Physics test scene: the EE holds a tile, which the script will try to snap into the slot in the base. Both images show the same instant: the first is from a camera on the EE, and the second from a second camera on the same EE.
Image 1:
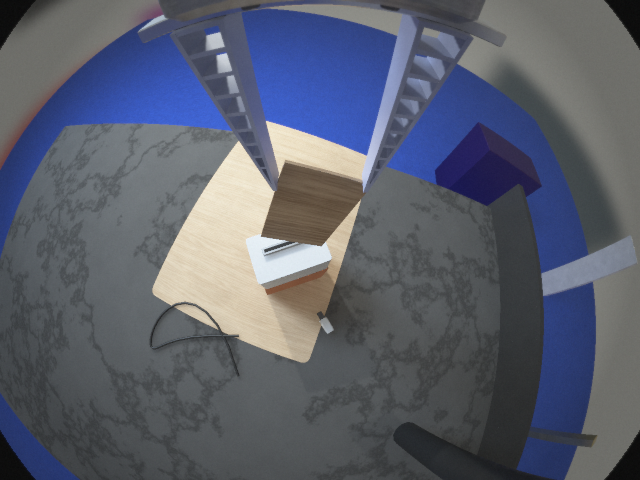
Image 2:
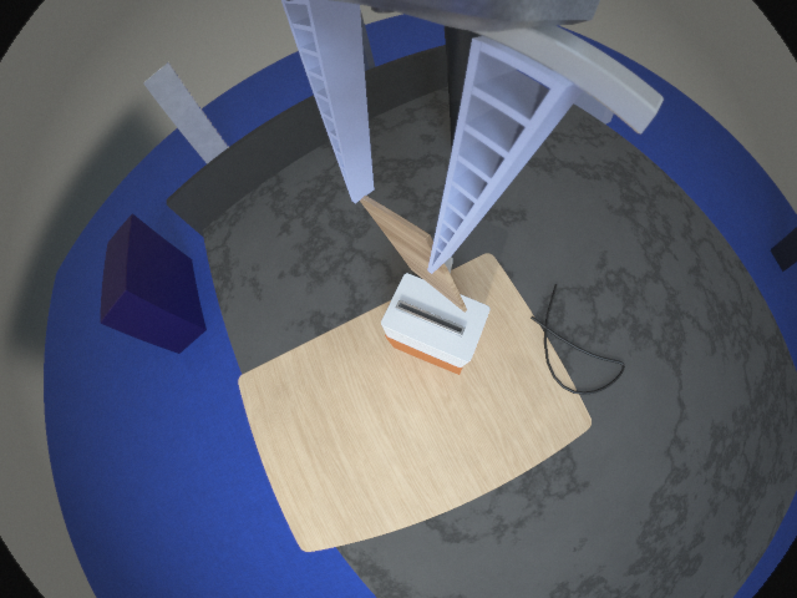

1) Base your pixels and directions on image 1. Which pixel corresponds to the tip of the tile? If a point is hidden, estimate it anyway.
[292, 240]
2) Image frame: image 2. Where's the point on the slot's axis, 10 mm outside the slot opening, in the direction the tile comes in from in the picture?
[430, 314]
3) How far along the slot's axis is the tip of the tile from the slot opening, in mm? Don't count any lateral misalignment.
Unclear at this size: roughly 25 to 52 mm. A closer look would settle it.
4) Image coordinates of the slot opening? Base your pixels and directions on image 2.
[430, 317]
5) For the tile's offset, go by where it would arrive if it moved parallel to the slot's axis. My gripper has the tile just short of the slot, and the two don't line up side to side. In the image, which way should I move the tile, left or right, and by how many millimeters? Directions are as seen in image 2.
Left, 2.8 mm
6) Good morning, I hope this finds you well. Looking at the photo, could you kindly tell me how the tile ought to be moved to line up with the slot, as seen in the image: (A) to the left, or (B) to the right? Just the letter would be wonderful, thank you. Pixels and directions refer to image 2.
A
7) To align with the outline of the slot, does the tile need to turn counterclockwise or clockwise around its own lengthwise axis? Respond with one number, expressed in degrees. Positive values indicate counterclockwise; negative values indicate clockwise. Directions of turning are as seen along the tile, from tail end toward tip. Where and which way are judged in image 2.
21.9
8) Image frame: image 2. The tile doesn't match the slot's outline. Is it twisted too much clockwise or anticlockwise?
clockwise
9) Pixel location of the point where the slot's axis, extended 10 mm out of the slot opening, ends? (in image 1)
[289, 239]
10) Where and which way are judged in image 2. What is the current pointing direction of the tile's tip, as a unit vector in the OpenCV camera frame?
[0.38, 0.39, 0.84]
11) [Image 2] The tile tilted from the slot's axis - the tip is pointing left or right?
Right
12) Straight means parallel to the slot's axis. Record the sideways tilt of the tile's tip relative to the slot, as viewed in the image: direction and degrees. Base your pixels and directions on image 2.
Right, 19.4°
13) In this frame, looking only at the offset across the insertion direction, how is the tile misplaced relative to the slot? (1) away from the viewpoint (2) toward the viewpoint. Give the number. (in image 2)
1
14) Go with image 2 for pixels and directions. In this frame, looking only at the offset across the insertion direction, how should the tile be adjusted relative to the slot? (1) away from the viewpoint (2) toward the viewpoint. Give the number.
2
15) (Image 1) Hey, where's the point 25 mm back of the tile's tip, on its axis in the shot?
[299, 227]
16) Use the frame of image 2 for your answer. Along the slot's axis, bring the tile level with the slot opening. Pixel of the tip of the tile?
[435, 305]
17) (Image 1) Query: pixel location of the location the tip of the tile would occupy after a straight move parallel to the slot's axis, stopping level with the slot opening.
[293, 252]
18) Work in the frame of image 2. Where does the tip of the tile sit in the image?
[437, 288]
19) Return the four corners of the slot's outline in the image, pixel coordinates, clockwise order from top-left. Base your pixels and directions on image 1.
[263, 249], [314, 232], [315, 235], [264, 252]
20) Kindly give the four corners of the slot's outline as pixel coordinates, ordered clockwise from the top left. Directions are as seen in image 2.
[400, 302], [462, 328], [460, 332], [398, 306]
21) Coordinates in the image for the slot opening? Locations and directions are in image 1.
[289, 242]
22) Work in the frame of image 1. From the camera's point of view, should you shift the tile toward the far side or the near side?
The far side
